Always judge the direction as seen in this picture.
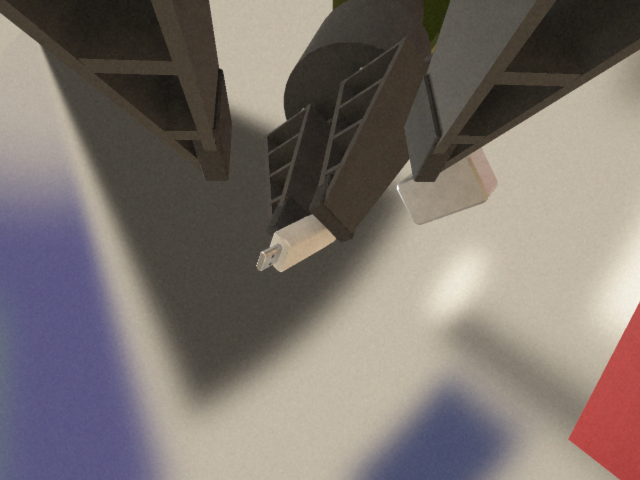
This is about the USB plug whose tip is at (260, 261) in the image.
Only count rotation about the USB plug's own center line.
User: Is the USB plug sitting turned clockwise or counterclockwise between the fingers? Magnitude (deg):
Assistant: 31° counterclockwise
